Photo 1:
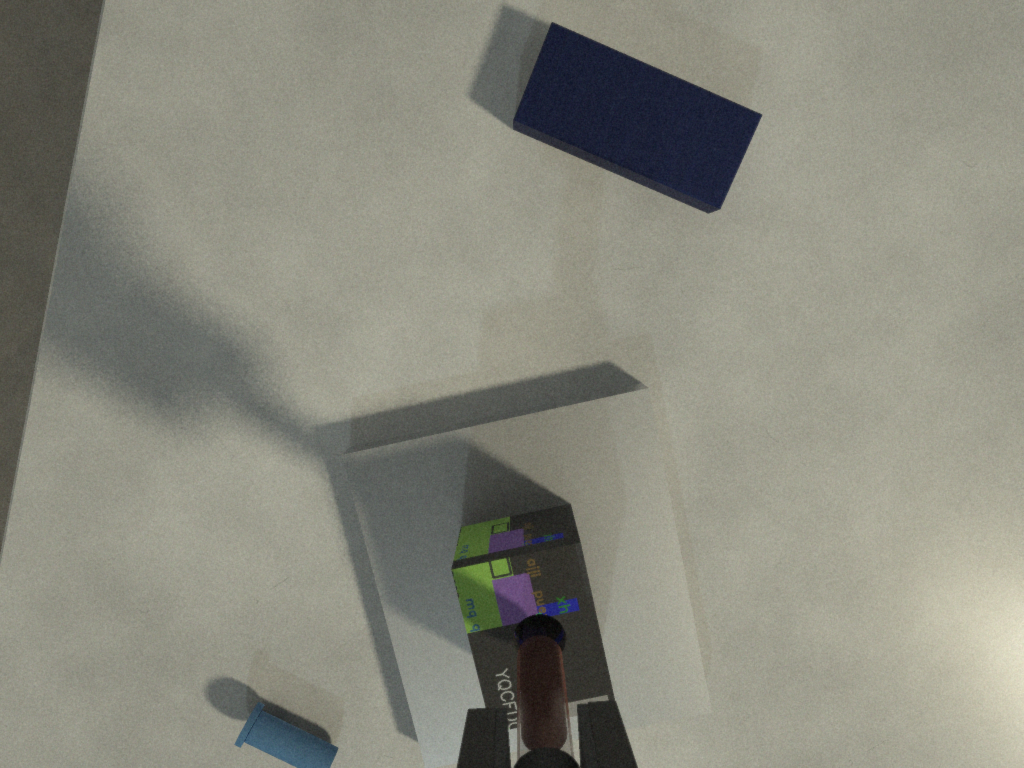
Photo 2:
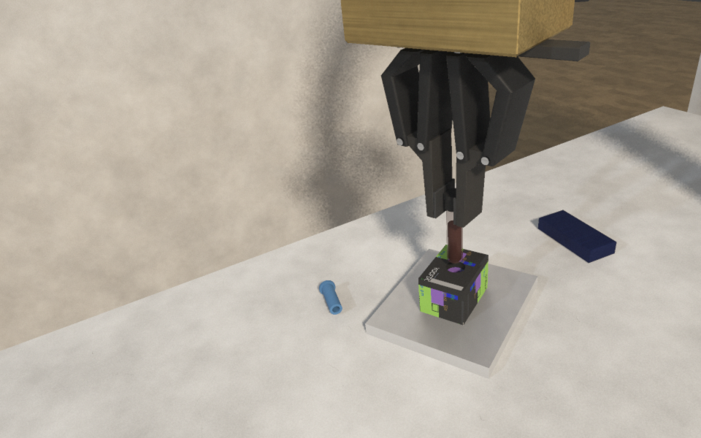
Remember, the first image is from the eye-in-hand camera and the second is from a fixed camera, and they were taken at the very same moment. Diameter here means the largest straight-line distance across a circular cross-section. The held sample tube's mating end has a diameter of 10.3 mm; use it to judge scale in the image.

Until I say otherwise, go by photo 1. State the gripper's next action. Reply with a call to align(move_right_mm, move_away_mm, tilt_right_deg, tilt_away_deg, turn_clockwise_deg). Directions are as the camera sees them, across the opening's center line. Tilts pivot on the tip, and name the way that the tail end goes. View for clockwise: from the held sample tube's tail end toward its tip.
align(0.3, -0.3, 0, 0, 0)
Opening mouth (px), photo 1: (539, 639)
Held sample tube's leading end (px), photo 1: (539, 654)
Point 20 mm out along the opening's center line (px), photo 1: (543, 689)
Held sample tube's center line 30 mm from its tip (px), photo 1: (544, 742)
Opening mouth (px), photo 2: (455, 266)
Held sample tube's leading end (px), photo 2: (454, 259)
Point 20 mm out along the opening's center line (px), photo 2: (455, 241)
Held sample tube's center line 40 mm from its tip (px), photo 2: (454, 206)
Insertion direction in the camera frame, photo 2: [0.11, 0.86, 0.51]
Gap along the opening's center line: 6.1 mm
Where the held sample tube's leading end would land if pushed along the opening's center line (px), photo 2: (455, 266)
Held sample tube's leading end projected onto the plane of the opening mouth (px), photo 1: (538, 640)
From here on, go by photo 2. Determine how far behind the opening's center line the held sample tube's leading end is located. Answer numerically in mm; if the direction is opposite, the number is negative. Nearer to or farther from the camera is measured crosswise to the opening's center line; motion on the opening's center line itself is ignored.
-0.1
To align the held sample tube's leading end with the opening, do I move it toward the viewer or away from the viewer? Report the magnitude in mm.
Away, 0.1 mm
